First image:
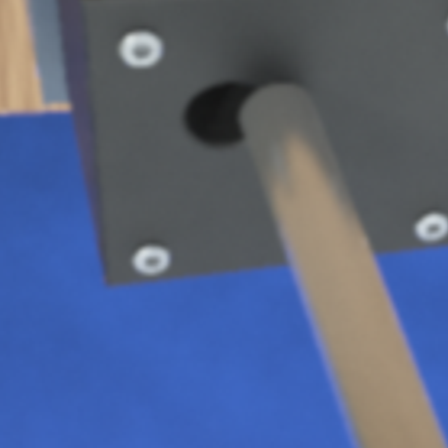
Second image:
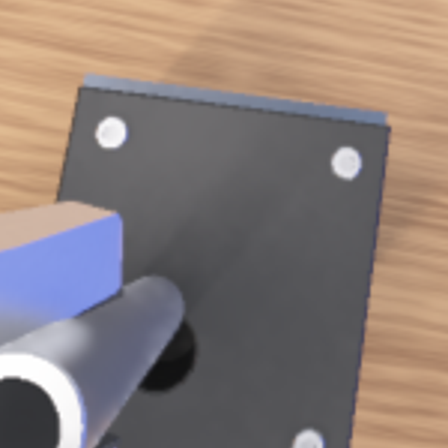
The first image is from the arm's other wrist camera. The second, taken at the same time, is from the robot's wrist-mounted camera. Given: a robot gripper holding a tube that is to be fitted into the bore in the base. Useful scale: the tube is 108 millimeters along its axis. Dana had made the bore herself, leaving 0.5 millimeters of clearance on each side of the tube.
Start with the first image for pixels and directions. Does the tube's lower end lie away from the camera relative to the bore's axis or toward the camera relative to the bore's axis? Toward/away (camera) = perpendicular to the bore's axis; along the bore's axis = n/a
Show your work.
Tip at (277, 113), bore at (227, 116)
Gap along the axis ≈ 2.2 mm
Pushed straight in, it lands at (273, 99)
Its miss has a component of 4.8 px toward the camera
Scale that way ≈ 6.92 px/mm
Offset = 4.8 / 6.92 = 0.7 mm
Final answer: toward
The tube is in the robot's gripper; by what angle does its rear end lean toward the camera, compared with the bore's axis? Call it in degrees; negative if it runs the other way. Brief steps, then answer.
Tip at (277, 113)
30 mm back along its center line: (354, 324)
If it were straight, that would be at (341, 331)
The difference has a component of 2.8 px toward the camera
At about 6.34 px/mm, that's 2.8 / 6.34 = 0.4 mm
Its rear end leans asin(0.4 / 30) = 1° that way, so its tip points away from the camera
Final answer: 1
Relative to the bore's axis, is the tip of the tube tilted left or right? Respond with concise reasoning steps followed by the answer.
Tip at (277, 113)
30 mm back along its center line: (354, 324)
If it were straight, that would be at (341, 331)
The difference has a component of 14.4 px right
At about 10.4 px/mm, that's 14.4 / 10.4 = 1.4 mm
Its rear end leans asin(1.4 / 30) = 3° that way, so its tip points left
Final answer: left
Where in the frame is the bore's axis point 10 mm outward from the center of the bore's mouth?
(245, 183)
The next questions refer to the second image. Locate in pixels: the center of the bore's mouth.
(159, 352)
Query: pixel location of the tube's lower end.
(151, 310)
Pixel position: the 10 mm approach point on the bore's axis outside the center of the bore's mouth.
(155, 363)
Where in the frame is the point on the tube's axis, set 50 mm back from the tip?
(113, 342)
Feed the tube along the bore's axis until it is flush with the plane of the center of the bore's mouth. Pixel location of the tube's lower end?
(151, 308)
